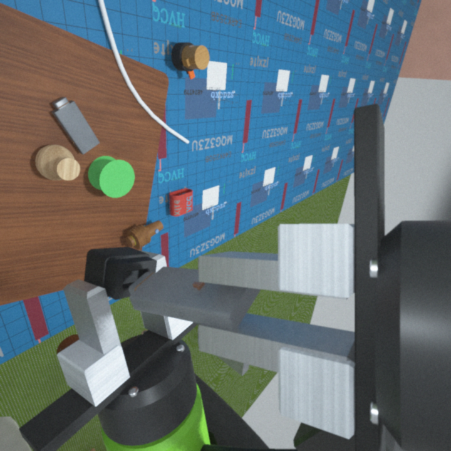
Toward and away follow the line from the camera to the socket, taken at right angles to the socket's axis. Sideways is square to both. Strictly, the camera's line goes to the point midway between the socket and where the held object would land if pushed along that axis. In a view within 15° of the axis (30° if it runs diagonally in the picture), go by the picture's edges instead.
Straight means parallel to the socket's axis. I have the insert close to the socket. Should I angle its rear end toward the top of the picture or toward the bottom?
Bottom
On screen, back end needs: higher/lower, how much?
Lower, 11°
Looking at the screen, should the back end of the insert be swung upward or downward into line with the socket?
downward
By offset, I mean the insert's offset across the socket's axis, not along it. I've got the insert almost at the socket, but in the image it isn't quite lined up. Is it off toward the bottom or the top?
bottom
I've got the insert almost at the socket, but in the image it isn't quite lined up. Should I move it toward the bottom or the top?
top
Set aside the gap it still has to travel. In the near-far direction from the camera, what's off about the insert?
It's too near the camera.
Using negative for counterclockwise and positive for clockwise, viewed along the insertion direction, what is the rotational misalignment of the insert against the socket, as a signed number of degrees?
-27°
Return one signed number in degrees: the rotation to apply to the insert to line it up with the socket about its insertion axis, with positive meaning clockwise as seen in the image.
27
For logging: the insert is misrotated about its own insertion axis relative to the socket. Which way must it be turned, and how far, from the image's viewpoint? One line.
clockwise 27 degrees
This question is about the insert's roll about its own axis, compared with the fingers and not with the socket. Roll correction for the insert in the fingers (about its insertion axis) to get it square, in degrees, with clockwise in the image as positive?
27°
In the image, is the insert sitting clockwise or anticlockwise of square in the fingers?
anticlockwise
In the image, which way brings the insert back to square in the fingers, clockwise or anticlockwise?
clockwise
